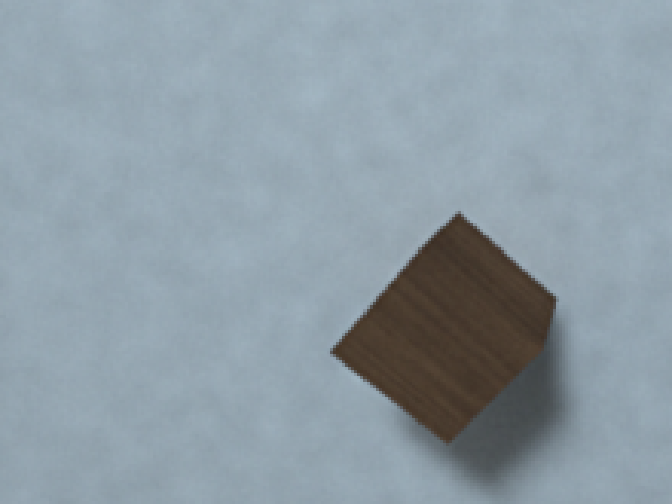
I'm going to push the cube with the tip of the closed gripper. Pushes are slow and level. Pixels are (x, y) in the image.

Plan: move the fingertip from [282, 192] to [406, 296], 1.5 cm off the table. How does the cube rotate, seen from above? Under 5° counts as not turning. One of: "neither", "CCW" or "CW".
neither
